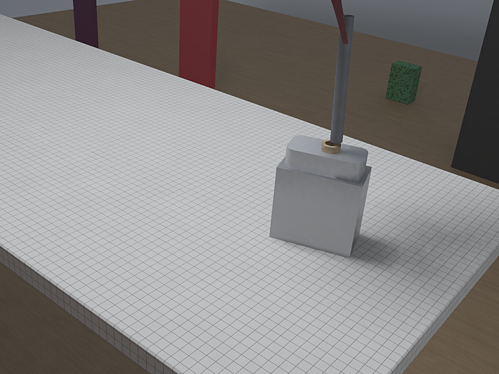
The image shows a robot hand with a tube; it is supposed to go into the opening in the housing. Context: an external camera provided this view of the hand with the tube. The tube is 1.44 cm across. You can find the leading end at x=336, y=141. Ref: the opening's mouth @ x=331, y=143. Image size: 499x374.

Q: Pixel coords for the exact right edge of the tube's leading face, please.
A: x=342, y=141

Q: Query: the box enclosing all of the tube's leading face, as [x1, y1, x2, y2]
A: [329, 139, 342, 143]

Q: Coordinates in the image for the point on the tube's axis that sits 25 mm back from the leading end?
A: x=338, y=120

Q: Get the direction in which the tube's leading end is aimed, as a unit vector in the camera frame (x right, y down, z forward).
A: [-0.03, 0.92, 0.39]

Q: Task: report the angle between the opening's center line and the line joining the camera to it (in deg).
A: 67

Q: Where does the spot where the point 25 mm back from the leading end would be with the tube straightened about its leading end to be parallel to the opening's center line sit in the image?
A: x=339, y=121

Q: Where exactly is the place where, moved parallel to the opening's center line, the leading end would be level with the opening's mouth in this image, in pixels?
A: x=335, y=144

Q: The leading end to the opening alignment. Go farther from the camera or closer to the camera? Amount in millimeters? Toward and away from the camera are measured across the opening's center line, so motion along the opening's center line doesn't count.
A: Hard to tell from this view: somewhere between 6.0 mm closer and 6.0 mm farther. I'd look again from closer, or from another side.

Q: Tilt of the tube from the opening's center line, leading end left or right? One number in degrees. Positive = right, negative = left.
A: 3

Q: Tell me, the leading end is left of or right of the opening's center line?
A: right

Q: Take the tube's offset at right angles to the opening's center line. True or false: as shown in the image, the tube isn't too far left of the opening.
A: True

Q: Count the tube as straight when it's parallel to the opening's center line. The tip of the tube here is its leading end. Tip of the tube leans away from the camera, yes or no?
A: No
